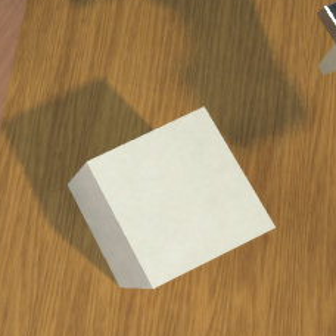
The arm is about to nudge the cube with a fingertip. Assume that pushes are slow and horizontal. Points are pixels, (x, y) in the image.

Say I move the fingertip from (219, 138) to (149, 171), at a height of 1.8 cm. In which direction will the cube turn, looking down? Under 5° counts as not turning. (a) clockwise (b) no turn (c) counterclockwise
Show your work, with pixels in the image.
In the image, it goes mostly left.
The center of mass is at (159, 203). Projected to the push's height, it's at (151, 206).
The push's line passes above the center of mass.
Pushing left, above the center of mass, turns it counterclockwise.
Answer: c
